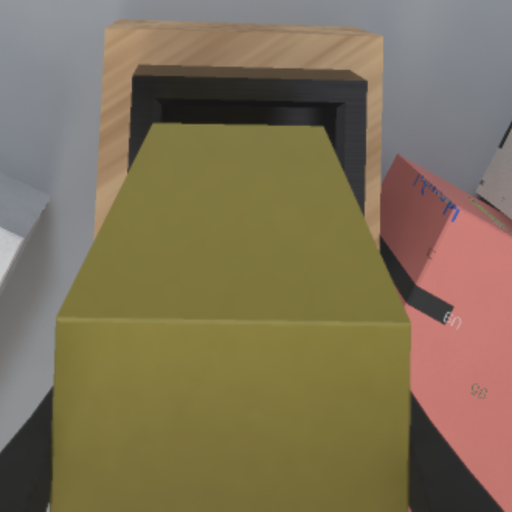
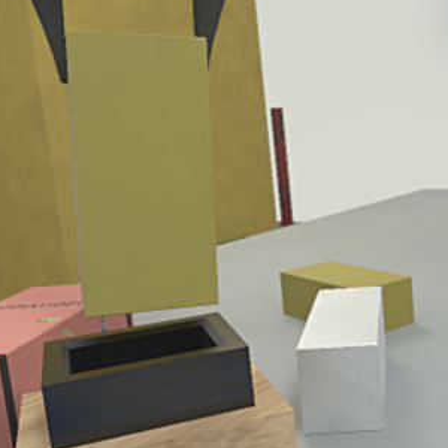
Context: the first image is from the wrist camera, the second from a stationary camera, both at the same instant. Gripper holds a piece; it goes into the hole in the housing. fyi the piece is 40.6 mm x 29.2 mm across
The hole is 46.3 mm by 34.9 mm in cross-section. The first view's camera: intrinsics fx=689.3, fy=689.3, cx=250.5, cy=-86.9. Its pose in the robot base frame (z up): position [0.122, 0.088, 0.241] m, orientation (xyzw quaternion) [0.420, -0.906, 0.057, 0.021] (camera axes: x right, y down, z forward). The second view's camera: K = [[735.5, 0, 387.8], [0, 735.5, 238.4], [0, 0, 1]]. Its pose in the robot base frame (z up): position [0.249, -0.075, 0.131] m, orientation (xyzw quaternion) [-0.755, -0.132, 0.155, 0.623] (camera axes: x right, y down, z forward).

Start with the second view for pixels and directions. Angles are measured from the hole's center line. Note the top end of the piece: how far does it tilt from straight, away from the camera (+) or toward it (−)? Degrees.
3°
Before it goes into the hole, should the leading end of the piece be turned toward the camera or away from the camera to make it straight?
away
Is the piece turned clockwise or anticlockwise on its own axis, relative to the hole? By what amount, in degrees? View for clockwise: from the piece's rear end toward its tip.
1° anticlockwise
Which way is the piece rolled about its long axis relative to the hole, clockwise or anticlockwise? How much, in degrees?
1° anticlockwise
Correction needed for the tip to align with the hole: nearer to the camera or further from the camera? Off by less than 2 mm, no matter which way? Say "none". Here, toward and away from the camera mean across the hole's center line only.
none
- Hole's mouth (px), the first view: [248, 177]
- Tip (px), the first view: [236, 186]
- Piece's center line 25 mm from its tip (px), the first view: [235, 230]
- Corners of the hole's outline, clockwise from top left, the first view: [161, 106], [338, 109], [334, 247], [154, 246]
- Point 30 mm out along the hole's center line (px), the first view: [259, 218]
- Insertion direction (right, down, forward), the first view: [-0.09, 0.08, 0.99]
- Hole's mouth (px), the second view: [141, 343]
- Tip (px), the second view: [149, 303]
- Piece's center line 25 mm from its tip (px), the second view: [144, 229]
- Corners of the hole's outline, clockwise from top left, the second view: [67, 343], [201, 319], [220, 344], [69, 373]
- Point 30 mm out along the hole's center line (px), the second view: [130, 257]
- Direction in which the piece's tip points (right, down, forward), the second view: [0.02, 0.99, 0.11]
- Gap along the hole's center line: 14.0 mm
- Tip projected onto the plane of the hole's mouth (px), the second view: [154, 343]
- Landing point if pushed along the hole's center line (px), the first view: [233, 169]
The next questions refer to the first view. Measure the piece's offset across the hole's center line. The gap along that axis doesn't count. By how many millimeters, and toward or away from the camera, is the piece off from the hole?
2.8 mm toward the camera.
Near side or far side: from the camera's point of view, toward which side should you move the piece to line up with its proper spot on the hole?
Far side
